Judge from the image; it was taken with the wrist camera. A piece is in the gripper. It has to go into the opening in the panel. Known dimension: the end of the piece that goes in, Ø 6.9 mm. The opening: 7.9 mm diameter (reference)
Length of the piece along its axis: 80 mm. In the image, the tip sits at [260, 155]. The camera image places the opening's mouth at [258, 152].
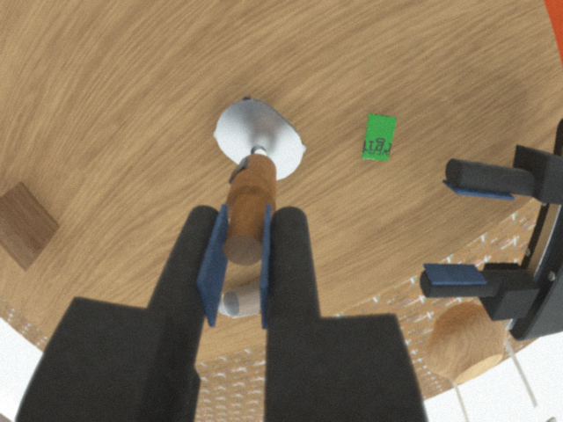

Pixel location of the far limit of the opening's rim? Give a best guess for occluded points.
[256, 159]
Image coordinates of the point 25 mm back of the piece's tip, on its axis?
[256, 173]
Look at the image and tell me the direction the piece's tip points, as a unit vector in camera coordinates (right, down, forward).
[-0.01, -0.53, 0.85]
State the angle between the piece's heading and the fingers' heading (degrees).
0 degrees
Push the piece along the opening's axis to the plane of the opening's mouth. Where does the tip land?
[260, 154]
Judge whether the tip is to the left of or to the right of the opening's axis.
right
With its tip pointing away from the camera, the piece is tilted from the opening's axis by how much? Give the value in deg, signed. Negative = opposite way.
0
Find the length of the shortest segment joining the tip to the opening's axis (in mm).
1 mm
